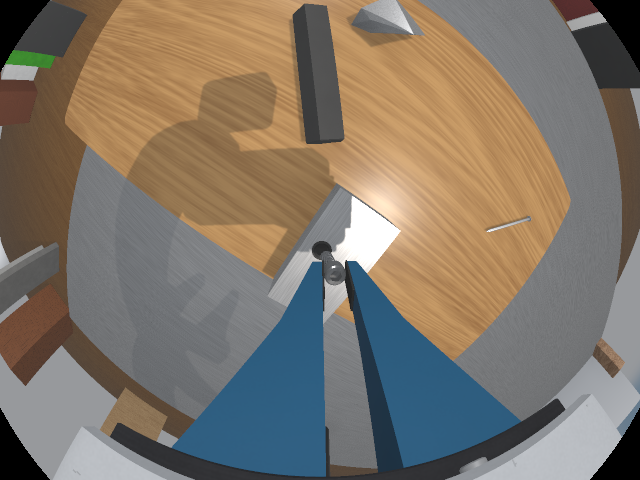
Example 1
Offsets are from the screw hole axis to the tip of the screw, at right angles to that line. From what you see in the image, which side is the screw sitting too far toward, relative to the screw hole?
The right
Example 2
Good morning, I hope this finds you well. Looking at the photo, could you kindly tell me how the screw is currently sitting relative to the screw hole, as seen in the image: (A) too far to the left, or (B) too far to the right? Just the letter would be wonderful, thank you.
B
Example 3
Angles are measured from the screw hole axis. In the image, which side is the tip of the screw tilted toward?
Left
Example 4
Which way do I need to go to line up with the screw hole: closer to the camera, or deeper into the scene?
Closer to the camera.
